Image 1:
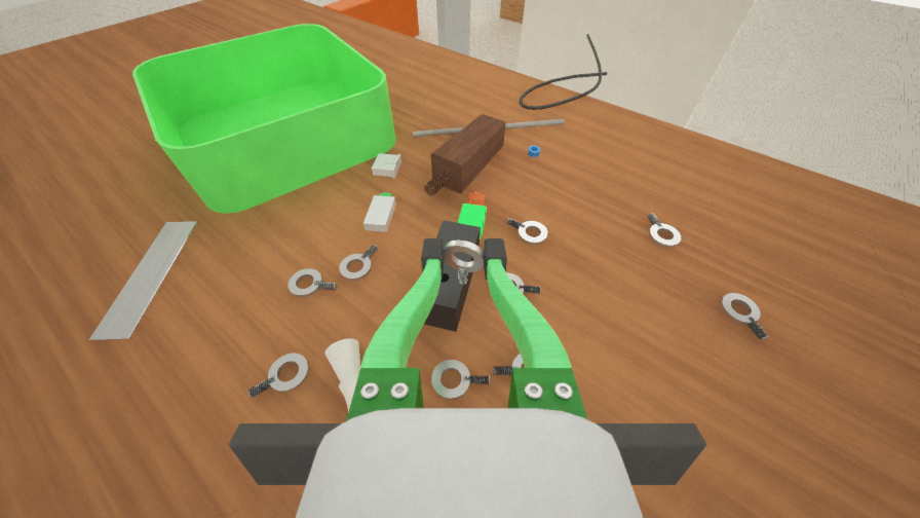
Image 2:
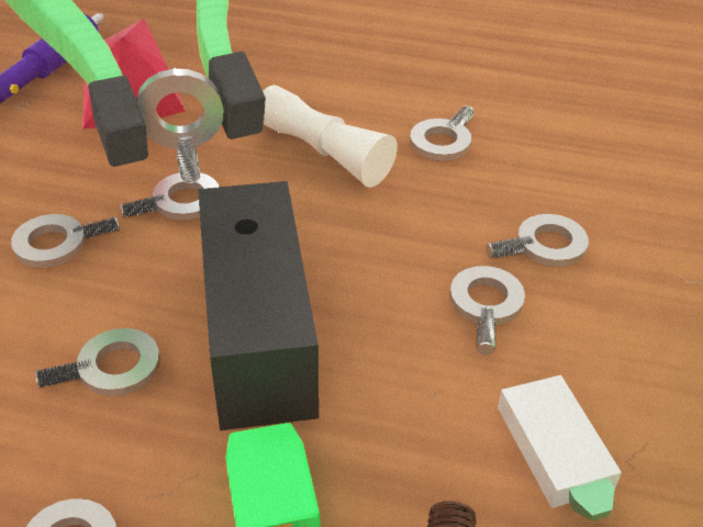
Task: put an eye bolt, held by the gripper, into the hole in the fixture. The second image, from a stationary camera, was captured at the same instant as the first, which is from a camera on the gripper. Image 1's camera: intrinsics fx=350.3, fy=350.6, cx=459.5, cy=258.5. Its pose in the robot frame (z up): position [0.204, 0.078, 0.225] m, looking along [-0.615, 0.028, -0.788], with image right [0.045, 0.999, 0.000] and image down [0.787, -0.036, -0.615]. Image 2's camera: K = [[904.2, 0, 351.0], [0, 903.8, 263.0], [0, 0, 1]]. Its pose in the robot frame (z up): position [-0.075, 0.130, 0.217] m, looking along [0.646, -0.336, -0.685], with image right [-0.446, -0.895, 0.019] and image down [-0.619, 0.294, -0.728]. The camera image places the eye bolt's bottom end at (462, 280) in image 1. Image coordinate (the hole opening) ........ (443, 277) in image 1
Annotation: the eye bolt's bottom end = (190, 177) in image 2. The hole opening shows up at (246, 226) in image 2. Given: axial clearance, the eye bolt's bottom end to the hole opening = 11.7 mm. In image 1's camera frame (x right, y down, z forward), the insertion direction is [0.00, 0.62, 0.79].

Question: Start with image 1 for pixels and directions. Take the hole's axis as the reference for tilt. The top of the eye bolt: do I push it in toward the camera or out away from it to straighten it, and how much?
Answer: Out away from the camera, 2 degrees
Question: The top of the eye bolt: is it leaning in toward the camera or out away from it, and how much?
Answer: In toward the camera, 2 degrees
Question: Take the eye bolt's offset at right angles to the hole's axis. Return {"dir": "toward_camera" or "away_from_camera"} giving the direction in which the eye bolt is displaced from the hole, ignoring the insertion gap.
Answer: {"dir": "toward_camera"}
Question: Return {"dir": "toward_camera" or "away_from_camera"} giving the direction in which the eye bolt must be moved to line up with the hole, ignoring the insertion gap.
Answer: {"dir": "away_from_camera"}
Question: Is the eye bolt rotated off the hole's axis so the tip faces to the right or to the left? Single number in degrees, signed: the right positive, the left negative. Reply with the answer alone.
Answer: -1
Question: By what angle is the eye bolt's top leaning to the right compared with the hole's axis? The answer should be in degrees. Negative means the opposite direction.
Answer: 1
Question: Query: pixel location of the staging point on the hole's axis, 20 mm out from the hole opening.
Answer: (442, 255)
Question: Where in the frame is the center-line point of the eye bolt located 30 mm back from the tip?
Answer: (464, 243)
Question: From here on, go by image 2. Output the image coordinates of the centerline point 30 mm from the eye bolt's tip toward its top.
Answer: (173, 72)
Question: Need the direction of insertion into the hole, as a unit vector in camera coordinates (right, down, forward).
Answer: [-0.02, 0.73, 0.69]
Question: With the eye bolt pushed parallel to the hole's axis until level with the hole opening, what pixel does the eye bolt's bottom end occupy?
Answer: (195, 213)
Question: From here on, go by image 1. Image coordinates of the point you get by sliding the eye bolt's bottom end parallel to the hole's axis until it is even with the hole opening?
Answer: (462, 292)
